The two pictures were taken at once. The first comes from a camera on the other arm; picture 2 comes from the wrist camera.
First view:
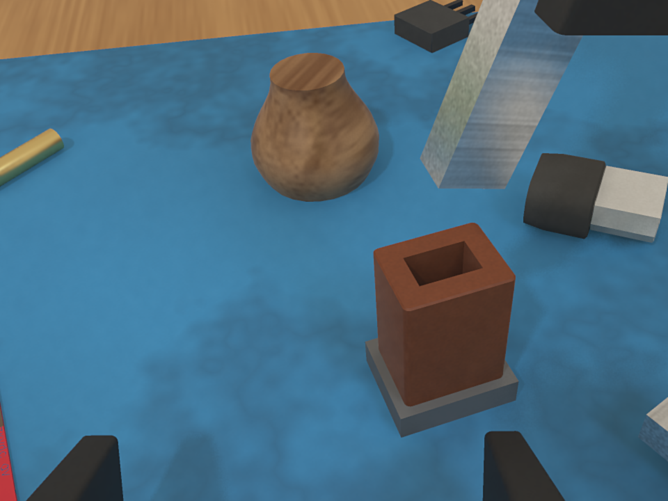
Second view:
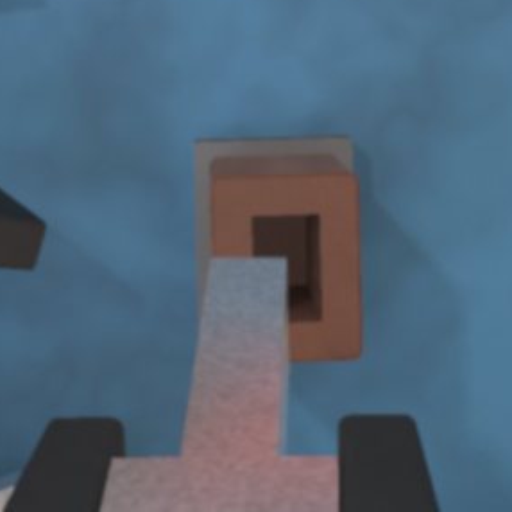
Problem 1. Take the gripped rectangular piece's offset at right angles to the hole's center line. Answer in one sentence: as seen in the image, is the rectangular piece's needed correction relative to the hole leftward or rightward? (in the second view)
Its needed correction is rightward.

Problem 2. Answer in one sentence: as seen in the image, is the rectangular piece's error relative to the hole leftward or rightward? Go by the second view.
Its error is leftward.

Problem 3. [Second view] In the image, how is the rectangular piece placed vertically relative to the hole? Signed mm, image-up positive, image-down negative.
-0.8 mm

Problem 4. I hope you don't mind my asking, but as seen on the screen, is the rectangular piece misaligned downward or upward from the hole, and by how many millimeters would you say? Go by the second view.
Downward, 0.8 mm

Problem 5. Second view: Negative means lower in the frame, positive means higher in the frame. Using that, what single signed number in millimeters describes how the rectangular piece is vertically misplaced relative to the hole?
-0.8 mm

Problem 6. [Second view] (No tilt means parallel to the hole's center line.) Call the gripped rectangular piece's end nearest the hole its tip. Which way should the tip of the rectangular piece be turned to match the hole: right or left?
Left

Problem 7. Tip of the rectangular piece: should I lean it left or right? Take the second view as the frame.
Left.

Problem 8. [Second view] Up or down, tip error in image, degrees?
Up 18°
